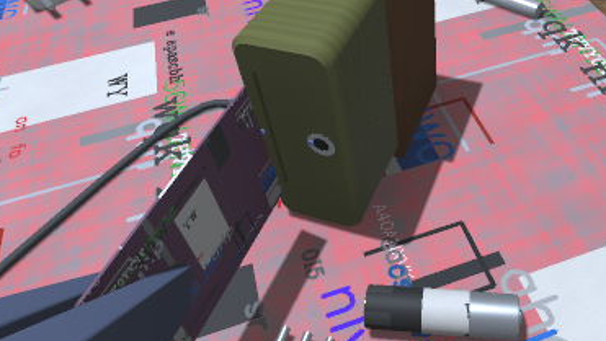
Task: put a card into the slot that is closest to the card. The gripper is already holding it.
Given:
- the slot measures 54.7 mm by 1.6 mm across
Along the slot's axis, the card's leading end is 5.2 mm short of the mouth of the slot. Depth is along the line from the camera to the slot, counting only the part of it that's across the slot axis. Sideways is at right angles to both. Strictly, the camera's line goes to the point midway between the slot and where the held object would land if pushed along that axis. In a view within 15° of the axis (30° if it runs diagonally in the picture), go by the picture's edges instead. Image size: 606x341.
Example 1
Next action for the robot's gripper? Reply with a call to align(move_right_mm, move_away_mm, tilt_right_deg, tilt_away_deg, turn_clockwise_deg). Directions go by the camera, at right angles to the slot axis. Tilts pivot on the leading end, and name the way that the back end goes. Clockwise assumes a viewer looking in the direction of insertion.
align(-0.2, -0.2, -1, -1, 0)

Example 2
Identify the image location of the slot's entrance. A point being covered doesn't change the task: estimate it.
(272, 133)

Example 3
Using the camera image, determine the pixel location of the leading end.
(264, 144)

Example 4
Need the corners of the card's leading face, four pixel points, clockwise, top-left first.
(244, 89), (246, 90), (282, 190), (280, 190)

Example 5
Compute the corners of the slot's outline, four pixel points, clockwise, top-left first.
(252, 73), (256, 74), (289, 183), (285, 182)

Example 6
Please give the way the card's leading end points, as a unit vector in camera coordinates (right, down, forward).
[0.34, -0.68, 0.65]

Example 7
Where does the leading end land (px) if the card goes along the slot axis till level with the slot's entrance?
(272, 134)
